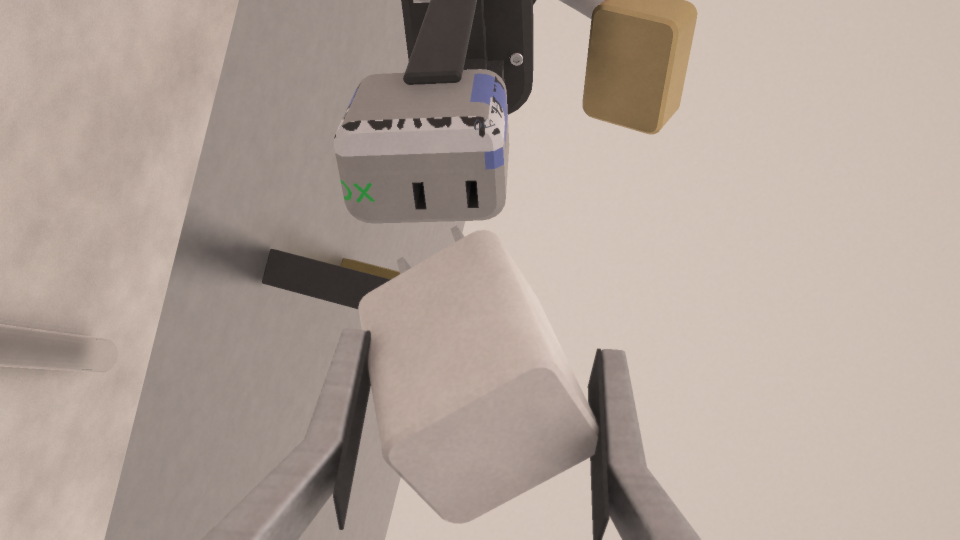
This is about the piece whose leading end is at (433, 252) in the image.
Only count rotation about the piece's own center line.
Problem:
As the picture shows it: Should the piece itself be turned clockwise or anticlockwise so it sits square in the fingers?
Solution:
Clockwise
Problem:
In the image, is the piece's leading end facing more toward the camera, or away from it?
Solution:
Away
